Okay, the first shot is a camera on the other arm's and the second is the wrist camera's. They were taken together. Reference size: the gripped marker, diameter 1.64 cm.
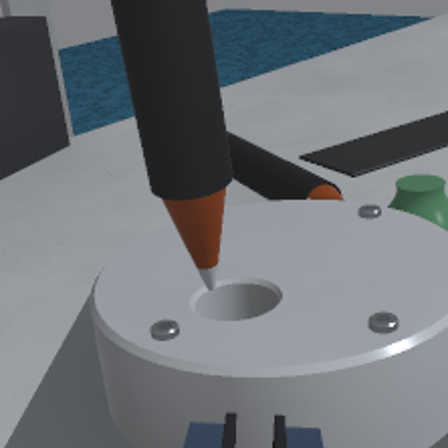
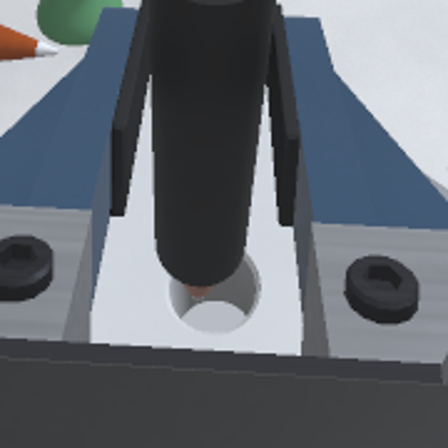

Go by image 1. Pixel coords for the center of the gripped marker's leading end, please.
x=211, y=288
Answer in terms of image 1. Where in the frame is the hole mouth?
x=235, y=298
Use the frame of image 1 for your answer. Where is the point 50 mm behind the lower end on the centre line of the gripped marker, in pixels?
x=168, y=56
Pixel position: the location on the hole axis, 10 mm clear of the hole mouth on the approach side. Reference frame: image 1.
x=231, y=255
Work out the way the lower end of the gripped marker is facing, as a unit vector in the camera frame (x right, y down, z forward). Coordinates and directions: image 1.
[0.13, 0.85, 0.51]
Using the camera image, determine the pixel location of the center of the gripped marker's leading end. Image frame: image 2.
x=197, y=297
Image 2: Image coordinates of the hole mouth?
x=212, y=285
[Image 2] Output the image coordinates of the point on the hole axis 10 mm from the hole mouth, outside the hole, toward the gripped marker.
x=211, y=258
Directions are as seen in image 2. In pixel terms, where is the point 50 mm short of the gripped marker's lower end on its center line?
x=203, y=168
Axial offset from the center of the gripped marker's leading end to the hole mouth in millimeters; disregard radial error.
3 mm
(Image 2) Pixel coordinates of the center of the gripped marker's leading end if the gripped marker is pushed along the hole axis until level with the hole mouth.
x=198, y=305
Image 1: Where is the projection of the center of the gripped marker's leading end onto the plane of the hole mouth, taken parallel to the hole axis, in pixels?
x=212, y=300
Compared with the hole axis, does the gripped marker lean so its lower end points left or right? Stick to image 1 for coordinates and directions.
Right
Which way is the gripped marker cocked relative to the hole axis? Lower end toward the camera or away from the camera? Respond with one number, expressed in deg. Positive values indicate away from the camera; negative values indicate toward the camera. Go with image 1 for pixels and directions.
6
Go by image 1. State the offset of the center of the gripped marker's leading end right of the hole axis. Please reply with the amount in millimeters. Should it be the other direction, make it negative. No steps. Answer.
-5
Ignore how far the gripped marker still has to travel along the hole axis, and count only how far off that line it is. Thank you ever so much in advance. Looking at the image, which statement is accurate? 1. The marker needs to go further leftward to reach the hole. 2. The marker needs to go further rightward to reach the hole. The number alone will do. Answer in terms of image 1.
2
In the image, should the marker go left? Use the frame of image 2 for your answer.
No
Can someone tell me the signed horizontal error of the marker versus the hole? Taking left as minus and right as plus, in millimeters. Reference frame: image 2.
-3 mm
